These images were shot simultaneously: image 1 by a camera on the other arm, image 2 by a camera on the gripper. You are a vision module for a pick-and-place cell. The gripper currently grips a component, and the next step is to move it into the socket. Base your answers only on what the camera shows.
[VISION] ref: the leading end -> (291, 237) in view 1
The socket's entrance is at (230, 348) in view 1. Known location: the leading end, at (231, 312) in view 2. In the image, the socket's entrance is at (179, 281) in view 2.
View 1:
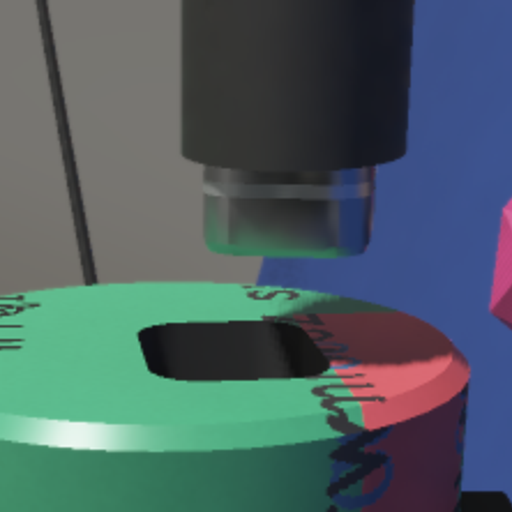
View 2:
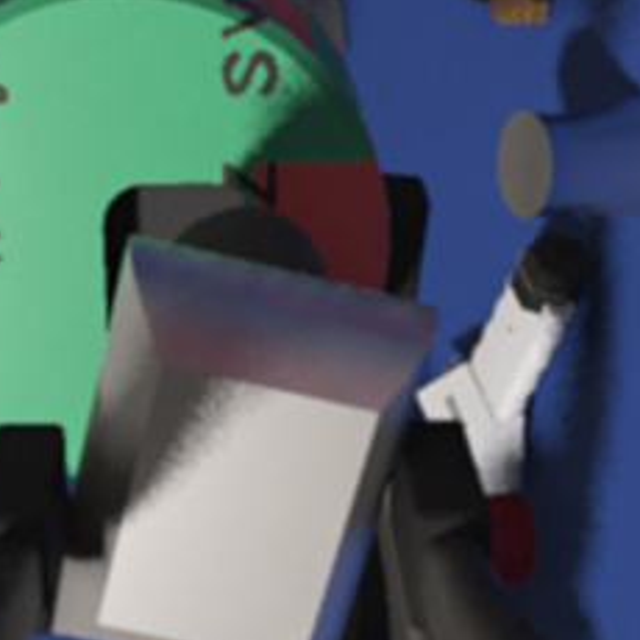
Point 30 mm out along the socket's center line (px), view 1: (233, 13)
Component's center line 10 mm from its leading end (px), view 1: (294, 125)
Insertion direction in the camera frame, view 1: [0.01, 0.92, 0.38]
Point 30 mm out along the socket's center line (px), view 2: (173, 383)
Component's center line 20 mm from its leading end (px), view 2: (232, 383)
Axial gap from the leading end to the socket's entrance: 10.4 mm
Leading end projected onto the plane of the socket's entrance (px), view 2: (230, 281)
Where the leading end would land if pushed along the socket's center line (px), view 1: (288, 346)
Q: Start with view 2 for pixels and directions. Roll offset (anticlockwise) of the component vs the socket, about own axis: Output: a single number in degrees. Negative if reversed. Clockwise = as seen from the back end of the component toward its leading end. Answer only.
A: -14.4
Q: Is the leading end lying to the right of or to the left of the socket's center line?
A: Right
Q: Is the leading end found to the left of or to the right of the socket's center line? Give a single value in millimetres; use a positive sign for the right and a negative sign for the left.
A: 5.6
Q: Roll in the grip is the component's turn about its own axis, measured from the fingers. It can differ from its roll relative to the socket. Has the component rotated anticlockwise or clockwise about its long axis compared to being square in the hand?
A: Clockwise
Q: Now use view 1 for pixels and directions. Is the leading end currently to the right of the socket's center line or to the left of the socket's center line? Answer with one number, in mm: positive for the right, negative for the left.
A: 5.6
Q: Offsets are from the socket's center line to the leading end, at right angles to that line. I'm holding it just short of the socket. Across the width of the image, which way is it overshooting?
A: To the right.
